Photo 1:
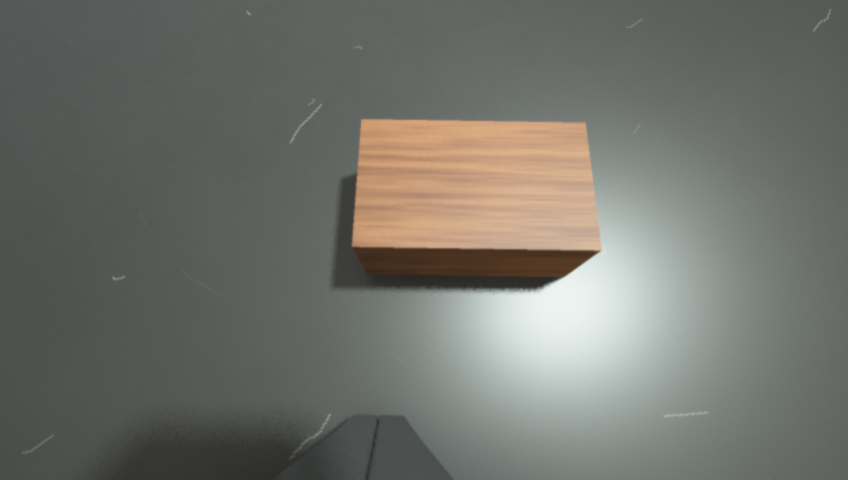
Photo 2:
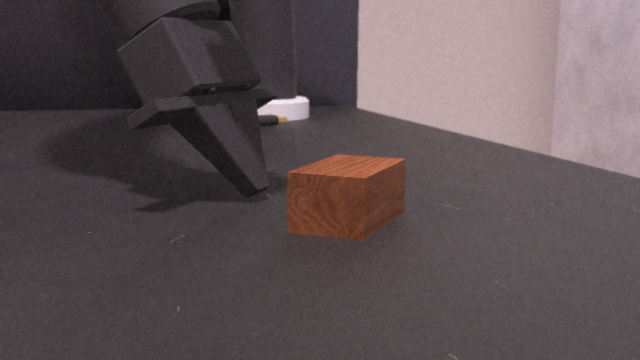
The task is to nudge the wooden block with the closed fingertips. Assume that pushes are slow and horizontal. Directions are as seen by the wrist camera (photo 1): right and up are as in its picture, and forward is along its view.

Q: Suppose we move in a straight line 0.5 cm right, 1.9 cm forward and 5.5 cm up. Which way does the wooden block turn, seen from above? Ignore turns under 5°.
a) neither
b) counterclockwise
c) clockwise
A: c
